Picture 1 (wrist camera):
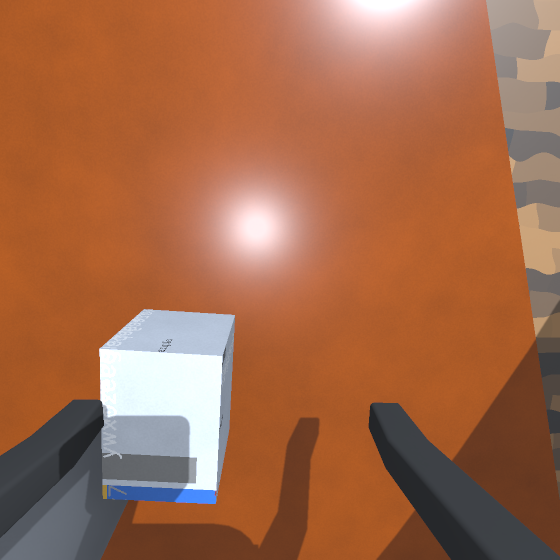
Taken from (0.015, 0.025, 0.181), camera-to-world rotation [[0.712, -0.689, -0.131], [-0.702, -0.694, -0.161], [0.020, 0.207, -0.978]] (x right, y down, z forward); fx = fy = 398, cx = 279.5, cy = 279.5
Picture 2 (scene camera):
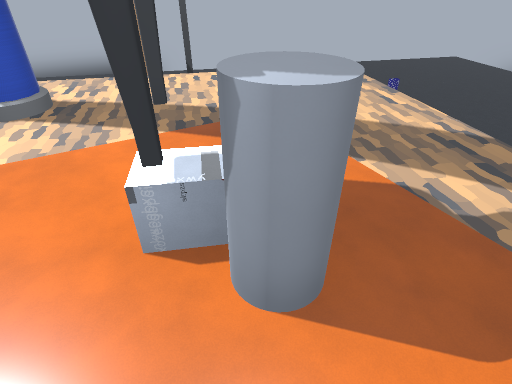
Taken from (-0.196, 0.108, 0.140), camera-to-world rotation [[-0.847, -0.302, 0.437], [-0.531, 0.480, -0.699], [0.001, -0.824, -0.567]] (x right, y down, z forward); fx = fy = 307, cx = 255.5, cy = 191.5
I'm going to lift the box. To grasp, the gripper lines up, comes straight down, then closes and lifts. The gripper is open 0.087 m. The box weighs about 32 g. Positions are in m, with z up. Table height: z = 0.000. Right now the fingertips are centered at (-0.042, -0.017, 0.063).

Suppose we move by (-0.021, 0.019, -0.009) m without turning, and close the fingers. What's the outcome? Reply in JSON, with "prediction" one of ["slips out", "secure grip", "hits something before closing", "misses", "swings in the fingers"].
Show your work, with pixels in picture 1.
Open fingertips: (31, 402) and (282, 404)
Their height above the table: 0.053 m
Way in: clear.
Between the pads: nothing. They close 0.004 m short of it.
Answer: {"prediction": "misses"}

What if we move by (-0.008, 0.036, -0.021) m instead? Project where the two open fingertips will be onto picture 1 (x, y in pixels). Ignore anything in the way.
(36, 333) and (274, 337)

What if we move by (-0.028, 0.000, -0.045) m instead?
(104, 400) and (299, 402)

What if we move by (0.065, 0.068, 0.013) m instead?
(42, 91) and (394, 101)

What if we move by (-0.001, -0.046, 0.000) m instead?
(204, 501) and (454, 502)

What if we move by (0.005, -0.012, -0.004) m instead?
(143, 421) and (399, 423)
